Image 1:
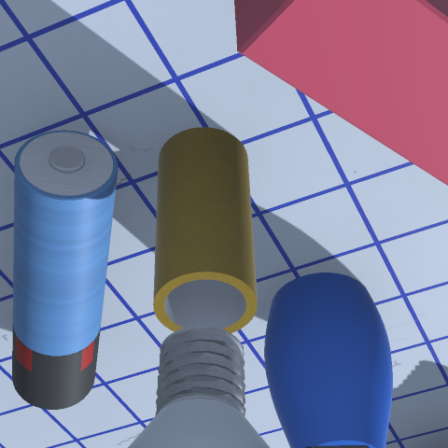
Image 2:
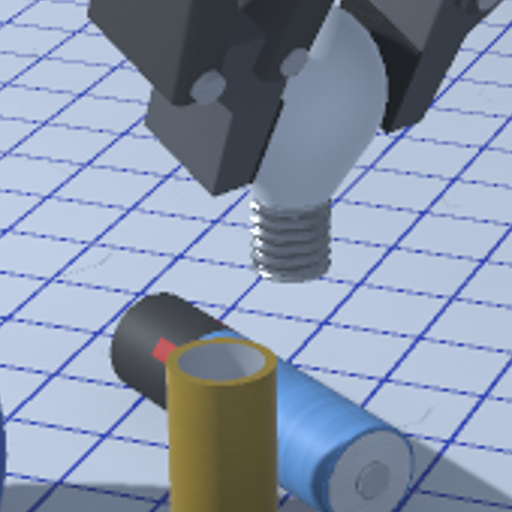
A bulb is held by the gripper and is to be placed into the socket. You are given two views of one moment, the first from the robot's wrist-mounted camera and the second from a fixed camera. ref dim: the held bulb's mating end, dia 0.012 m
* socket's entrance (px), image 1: x=205, y=306
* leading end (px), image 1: x=201, y=349
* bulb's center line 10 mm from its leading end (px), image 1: x=200, y=411
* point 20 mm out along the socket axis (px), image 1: x=207, y=410
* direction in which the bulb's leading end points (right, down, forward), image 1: [0.01, -0.69, 0.73]
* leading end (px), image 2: x=290, y=268
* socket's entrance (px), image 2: x=221, y=361
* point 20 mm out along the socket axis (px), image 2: x=218, y=241
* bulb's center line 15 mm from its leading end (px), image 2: x=292, y=173
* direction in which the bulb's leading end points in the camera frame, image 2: [0.00, 0.88, 0.47]
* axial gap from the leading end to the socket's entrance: 20.0 mm
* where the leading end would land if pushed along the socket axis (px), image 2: x=291, y=390
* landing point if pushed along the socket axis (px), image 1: x=200, y=243
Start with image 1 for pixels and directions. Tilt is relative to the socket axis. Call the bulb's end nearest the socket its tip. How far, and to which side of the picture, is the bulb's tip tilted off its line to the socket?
1.5° to the right
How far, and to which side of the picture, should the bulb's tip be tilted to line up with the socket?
1.5° to the left
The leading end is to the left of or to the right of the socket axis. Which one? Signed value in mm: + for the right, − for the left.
-0.6
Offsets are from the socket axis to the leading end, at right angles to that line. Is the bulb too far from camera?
No
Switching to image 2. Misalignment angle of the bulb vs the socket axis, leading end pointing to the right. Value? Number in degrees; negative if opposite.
-1.2
